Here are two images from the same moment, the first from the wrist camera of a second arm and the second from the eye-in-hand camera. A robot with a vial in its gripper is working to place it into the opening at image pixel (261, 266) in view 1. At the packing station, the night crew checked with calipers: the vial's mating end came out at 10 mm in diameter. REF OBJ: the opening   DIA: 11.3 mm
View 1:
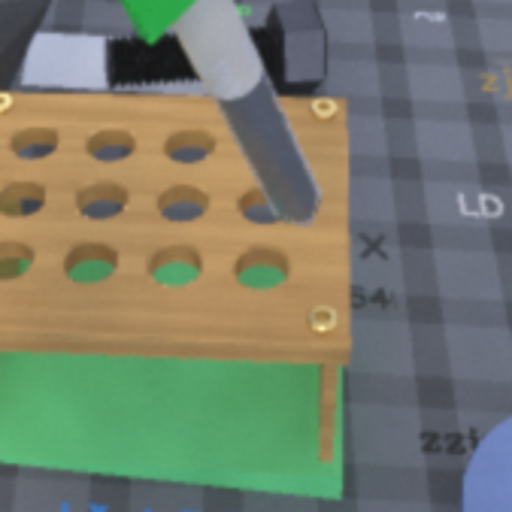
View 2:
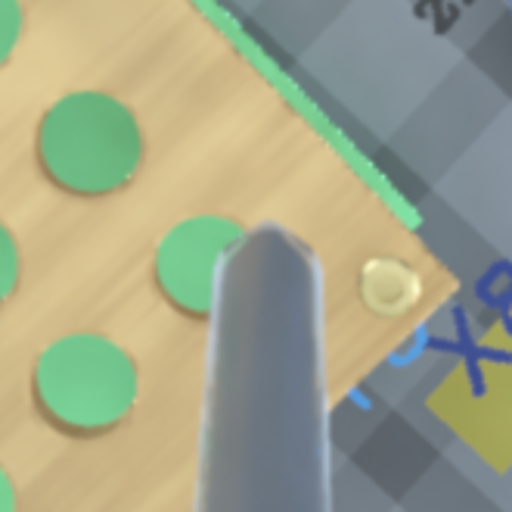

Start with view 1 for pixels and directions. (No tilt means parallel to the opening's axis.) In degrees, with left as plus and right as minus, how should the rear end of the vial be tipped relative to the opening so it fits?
-15°
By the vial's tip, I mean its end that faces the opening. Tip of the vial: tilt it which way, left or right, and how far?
15° to the left
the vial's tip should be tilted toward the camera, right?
yes
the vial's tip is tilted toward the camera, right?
no
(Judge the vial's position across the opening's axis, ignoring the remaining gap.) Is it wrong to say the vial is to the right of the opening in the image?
No
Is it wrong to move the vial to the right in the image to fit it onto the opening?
Yes
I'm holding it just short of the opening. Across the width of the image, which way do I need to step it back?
To the left.
